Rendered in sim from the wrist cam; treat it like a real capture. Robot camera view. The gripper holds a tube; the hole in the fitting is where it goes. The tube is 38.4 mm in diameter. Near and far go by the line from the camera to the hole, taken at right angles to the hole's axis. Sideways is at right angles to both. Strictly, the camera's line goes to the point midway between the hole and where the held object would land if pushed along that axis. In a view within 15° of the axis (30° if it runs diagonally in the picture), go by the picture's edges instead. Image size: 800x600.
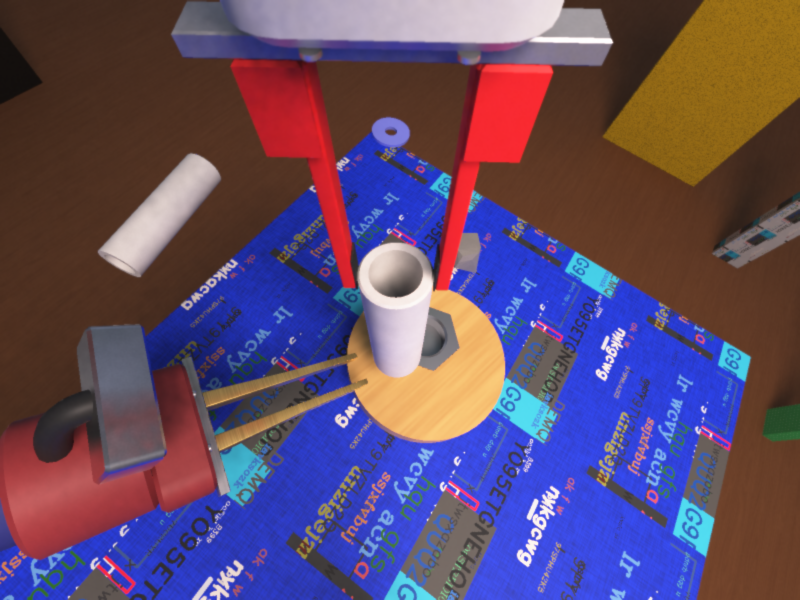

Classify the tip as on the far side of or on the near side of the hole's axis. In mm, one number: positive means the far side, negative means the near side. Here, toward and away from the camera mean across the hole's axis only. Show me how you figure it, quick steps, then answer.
Tip at (397, 354), hole at (425, 335)
Gap along the axis ≈ 32.7 mm
Pushed straight in, it lands at (392, 364)
Its miss has a component of 40.8 px to the near side
Scale that way ≈ 1.04 px/mm
Offset = 40.8 / 1.04 = 39.2 mm
Final answer: -39.2
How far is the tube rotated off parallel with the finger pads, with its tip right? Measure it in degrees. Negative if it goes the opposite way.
0
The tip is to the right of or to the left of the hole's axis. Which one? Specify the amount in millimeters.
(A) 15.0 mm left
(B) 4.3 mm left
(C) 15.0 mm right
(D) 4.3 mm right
A
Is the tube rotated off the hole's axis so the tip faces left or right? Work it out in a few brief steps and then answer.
Tip at (397, 354)
50 mm back along its center line: (396, 331)
If it were straight, that would be at (405, 332)
The difference has a component of 8.3 px left
At about 1.45 px/mm, that's 8.3 / 1.45 = 5.7 mm
Its top leans asin(5.7 / 50) = 7° that way, so its tip points right
Final answer: Right
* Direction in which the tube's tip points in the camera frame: [0.00, 0.43, 0.90]
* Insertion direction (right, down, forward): [-0.12, 0.42, 0.90]
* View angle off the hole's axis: 23 degrees
